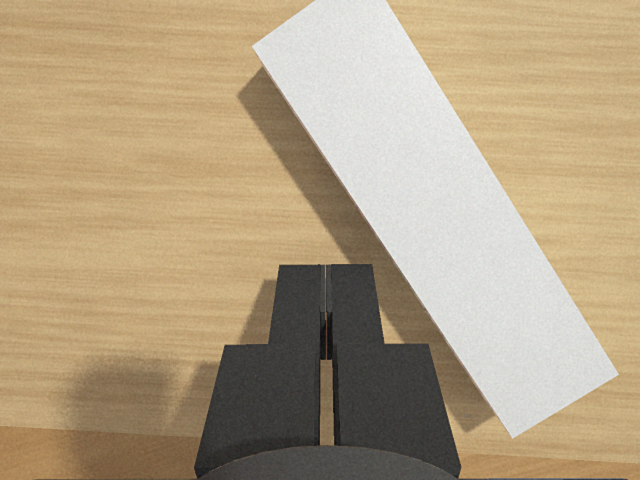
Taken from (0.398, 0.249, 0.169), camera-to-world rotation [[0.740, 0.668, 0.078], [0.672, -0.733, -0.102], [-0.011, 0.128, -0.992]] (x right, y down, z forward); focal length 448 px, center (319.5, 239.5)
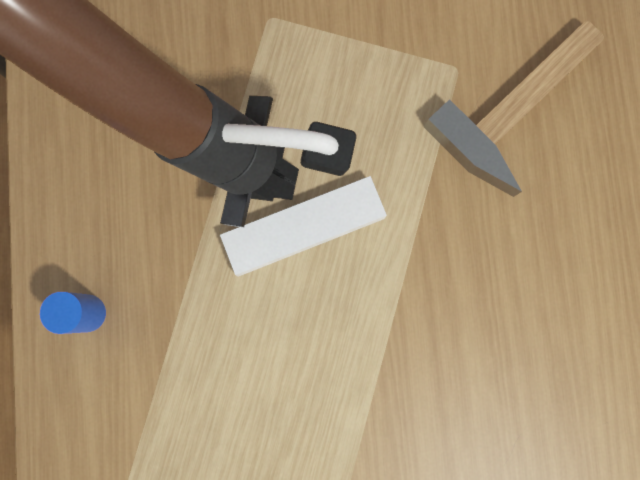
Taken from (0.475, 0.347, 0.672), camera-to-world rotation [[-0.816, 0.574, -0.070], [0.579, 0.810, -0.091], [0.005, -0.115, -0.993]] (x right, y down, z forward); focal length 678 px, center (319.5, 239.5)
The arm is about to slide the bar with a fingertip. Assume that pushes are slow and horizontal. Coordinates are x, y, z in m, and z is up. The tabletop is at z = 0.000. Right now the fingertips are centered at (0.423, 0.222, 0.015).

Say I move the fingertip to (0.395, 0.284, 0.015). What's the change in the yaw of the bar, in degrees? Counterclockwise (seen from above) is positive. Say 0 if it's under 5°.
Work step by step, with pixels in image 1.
The push goes from (325, 288) to (389, 98).
In image 1, it goes mostly up.
The center of mass is at (434, 214).
The push's line passes left of the center of mass.
Pushing up, left of the center of mass, turns it clockwise.
Answer: -28
